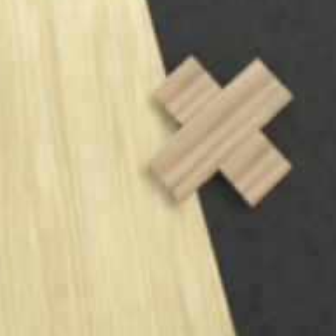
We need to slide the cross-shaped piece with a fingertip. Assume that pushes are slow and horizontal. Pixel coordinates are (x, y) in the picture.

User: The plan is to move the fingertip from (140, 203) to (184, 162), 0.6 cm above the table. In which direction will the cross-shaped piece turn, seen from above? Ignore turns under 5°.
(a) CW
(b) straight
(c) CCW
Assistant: b
